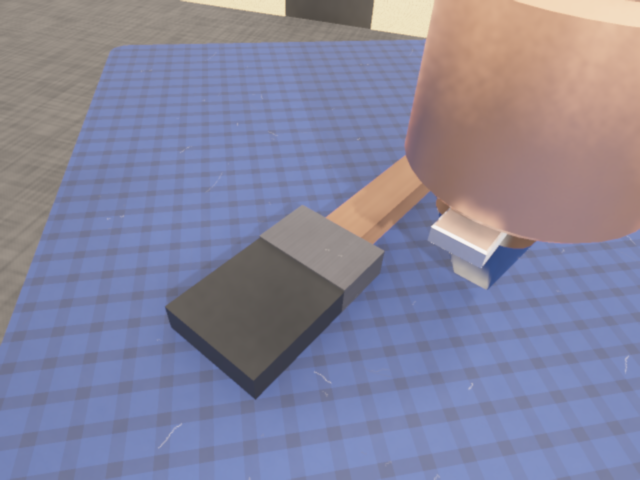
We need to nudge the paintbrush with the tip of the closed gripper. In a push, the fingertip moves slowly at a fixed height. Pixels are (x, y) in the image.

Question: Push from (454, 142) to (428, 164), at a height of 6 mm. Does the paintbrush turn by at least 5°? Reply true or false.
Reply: false
